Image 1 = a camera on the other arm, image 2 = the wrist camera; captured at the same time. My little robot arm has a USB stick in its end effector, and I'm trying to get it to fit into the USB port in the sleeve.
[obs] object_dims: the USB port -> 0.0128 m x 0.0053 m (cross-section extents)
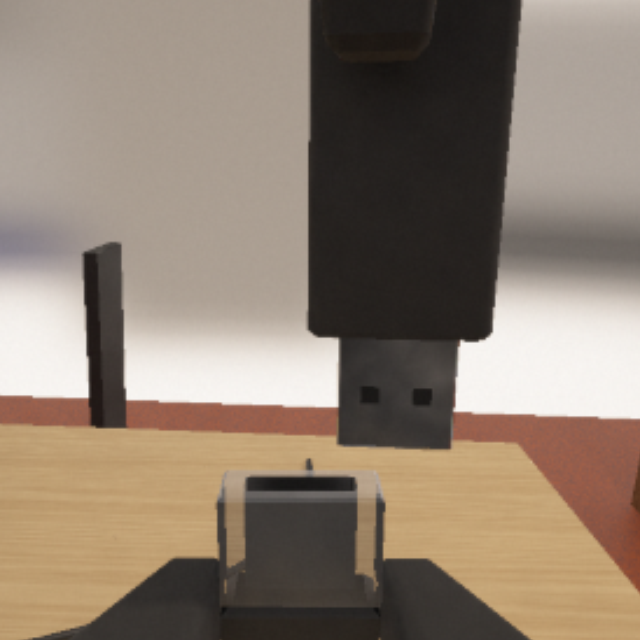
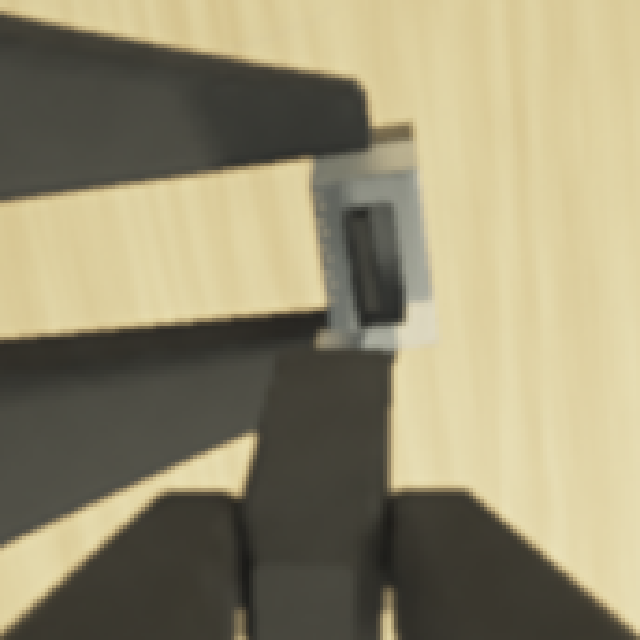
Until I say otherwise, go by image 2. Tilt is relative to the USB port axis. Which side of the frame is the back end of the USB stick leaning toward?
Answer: Left
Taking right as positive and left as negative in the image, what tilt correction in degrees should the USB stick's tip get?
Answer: -2°
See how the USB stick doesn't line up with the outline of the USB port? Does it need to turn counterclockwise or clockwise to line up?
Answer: counterclockwise
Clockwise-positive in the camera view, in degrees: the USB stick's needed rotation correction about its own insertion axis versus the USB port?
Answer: -8°
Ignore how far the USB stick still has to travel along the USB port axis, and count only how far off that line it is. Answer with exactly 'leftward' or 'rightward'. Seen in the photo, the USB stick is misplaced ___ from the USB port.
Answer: leftward
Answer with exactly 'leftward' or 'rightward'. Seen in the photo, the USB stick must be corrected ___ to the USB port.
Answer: rightward
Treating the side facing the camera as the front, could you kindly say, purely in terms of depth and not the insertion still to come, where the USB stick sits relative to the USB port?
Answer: Behind it
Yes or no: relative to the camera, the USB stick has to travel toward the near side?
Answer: Yes
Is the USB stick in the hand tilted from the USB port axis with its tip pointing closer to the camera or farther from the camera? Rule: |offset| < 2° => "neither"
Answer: neither
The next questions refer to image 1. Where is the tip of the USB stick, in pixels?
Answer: [394, 442]
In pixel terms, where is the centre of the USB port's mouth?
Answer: [300, 483]
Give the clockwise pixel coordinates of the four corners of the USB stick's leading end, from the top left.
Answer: [340, 433], [450, 438], [451, 451], [336, 446]
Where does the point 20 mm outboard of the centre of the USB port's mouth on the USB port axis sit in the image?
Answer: [301, 304]
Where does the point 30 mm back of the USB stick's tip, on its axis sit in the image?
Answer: [408, 136]
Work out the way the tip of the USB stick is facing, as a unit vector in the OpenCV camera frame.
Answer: [0.01, 0.91, 0.40]
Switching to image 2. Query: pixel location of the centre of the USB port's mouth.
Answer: [375, 266]
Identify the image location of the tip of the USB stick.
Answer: [343, 387]
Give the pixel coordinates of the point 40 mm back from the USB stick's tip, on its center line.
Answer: [312, 591]
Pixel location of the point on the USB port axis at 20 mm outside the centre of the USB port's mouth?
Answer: [376, 334]
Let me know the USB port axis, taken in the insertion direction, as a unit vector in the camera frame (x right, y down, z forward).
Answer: [0.04, -0.44, 0.90]
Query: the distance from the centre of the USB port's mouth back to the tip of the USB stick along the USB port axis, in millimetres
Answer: 6.1 mm
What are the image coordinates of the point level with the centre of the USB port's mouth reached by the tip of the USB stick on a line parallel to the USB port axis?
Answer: [344, 365]
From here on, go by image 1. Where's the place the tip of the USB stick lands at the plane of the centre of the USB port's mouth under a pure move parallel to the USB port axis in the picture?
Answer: [391, 496]
